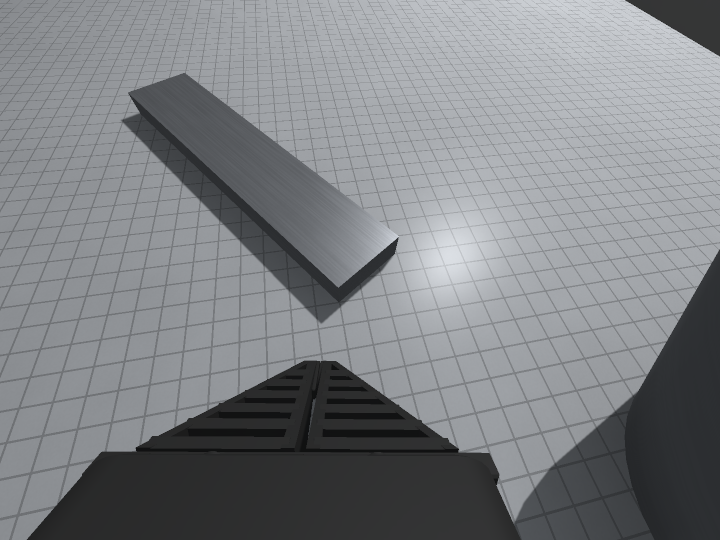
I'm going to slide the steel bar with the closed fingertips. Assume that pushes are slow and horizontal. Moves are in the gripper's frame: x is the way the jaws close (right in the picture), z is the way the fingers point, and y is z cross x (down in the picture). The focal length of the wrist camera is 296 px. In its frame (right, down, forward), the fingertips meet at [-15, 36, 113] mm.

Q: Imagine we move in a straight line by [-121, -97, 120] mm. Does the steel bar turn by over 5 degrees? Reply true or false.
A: false
